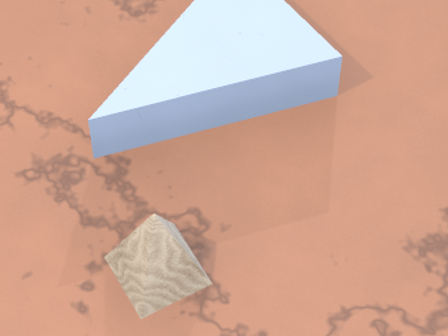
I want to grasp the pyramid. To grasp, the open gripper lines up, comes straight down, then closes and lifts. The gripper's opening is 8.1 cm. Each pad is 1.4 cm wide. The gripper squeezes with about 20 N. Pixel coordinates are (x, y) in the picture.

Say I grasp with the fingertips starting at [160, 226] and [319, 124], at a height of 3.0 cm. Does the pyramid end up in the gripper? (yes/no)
no
